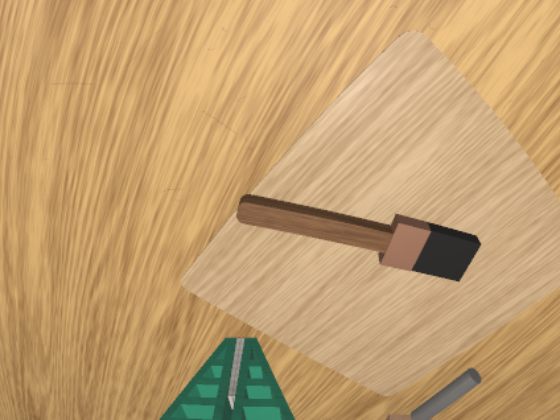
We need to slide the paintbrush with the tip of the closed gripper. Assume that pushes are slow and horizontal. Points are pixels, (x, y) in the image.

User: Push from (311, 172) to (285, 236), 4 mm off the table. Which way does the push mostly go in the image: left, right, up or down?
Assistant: down

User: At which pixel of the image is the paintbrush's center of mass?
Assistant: (382, 237)

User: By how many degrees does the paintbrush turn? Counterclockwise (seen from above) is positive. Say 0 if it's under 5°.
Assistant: 17
